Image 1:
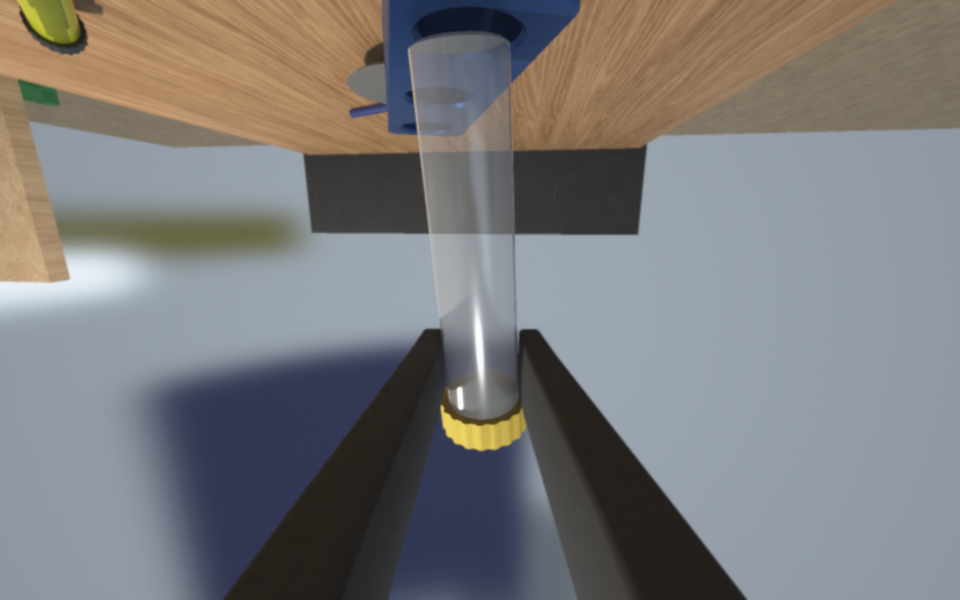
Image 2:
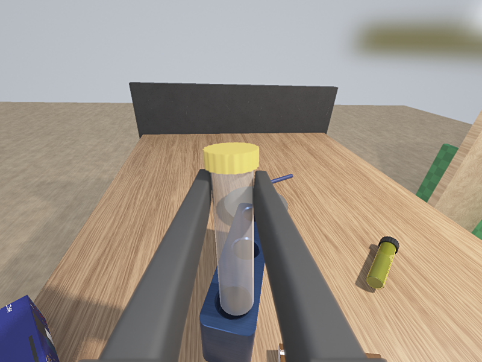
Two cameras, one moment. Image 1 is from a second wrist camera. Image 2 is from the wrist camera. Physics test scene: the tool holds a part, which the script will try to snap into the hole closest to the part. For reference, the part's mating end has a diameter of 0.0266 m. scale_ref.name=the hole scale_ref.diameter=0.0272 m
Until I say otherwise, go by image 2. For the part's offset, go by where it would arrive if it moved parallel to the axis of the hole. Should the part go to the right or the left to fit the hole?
It should go to the left.

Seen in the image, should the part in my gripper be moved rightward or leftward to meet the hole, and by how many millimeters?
Leftward, 2.9 mm

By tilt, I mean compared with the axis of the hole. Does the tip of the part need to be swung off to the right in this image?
No.

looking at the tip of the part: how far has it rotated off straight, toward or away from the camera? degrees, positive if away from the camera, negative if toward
-9°

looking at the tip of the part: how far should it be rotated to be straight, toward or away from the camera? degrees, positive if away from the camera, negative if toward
+9°

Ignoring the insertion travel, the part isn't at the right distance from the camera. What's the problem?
It's too close to the camera.

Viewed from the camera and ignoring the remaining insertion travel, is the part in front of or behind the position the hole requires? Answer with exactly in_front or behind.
in_front

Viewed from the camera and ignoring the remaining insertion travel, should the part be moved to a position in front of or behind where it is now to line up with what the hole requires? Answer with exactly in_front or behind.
behind
